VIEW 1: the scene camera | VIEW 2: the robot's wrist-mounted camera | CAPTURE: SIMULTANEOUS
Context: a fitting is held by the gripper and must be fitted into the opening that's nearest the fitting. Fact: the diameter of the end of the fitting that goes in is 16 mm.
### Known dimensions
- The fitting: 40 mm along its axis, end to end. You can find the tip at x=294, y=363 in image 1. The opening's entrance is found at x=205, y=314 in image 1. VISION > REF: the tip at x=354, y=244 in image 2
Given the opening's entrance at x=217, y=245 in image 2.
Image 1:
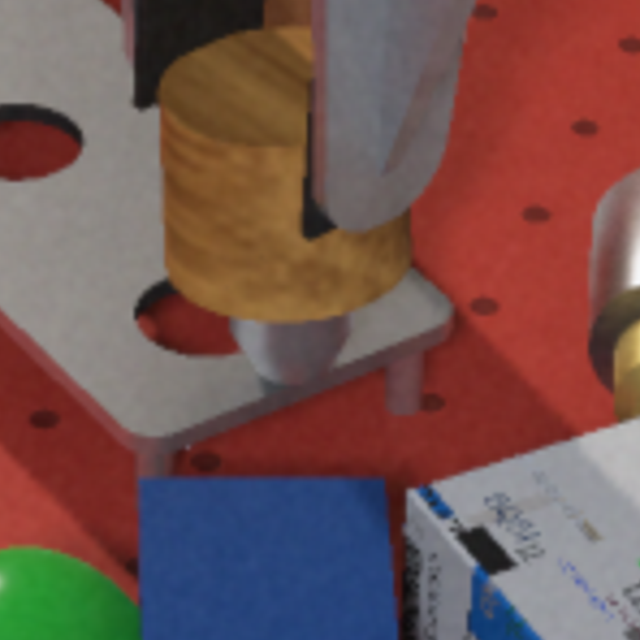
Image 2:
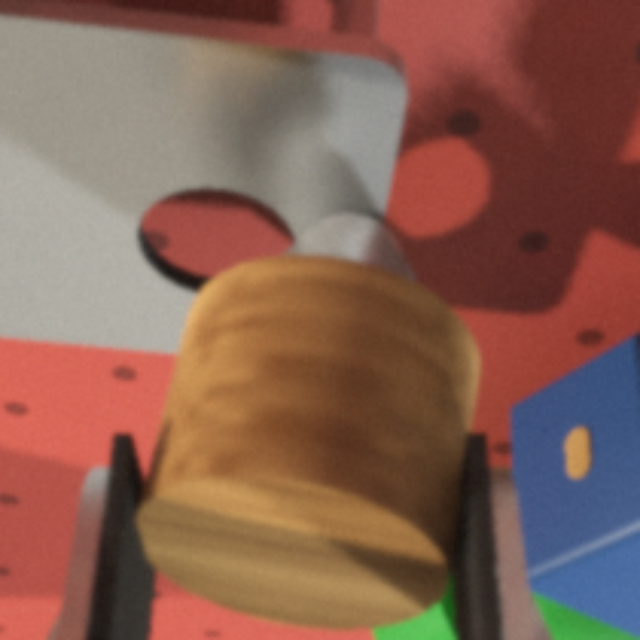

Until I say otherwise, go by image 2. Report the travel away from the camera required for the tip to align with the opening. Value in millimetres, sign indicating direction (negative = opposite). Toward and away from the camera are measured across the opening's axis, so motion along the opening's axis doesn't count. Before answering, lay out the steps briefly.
Image 2: tip at x=354, y=244, opening at x=217, y=245
Image 1: tip at x=294, y=363, opening at x=205, y=314
Let g be the gap along the axis, d the offset away from image 2's camera, and s the offset to the right in image 2
s ≈ 15.4 mm
In image 2 it looks -2.4 mm out along the axis: 0.75 g + 0.66 d - 0.05 s = -2.4
In image 1 it looks -6.0 mm out along the axis: 0.8 g - 0.34 d - 0.5 s = -6.0
Solving: g = 0.7 mm, d = -3.3 mm
Final answer: +3.3
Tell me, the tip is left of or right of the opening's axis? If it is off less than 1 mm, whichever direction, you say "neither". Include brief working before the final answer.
Tip at x=354, y=244, opening at x=217, y=245
Gap along the axis ≈ 0.7 mm
Pushed straight in, it lands at x=354, y=240
Its miss has a component of 136.3 px right
Scale that way ≈ 8.86 px/mm
Offset = 136.3 / 8.86 = 15.4 mm
Final answer: Right
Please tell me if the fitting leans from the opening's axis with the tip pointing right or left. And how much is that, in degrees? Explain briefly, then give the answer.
Tip at x=354, y=244
30 mm back along its center line: x=308, y=469
If it were straight, that would be at x=343, y=473
The difference has a component of 34.4 px left
At about 10.14 px/mm, that's 34.4 / 10.14 = 3.4 mm
Its rear end leans asin(3.4 / 30) = 7° that way, so its tip points right
Final answer: 7° right
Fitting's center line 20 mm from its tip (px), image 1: x=287, y=227
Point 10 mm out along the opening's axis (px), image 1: x=206, y=251
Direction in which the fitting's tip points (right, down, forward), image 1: [0.07, 0.90, 0.44]
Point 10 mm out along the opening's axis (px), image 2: x=208, y=314
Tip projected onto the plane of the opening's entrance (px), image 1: x=294, y=367
